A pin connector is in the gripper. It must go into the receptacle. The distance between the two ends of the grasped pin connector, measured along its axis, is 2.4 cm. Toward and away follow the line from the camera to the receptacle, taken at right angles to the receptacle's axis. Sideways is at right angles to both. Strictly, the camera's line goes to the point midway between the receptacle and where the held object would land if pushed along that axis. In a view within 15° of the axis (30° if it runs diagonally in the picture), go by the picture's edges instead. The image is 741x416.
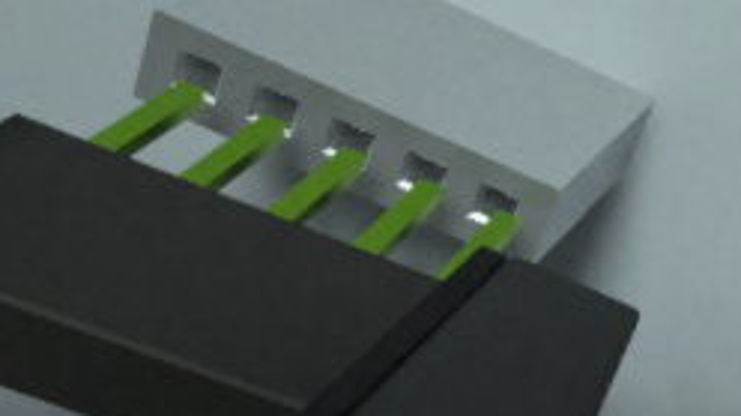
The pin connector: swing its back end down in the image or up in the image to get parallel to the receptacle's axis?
Up
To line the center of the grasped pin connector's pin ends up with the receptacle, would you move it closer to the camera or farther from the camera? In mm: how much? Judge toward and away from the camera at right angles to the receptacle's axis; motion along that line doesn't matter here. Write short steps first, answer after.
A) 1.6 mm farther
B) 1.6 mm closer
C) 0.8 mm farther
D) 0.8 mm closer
Leading end at [352, 160], receptacle at [349, 143]
Gap along the axis ≈ 2.7 mm
Pushed straight in, it lands at [376, 143]
Its miss has a component of 20.1 px closer to the camera
Scale that way ≈ 12.65 px/mm
Offset = 20.1 / 12.65 = 1.6 mm
Final answer: A
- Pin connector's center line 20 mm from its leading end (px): [149, 332]
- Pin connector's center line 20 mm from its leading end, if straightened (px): [132, 315]
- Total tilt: 4°
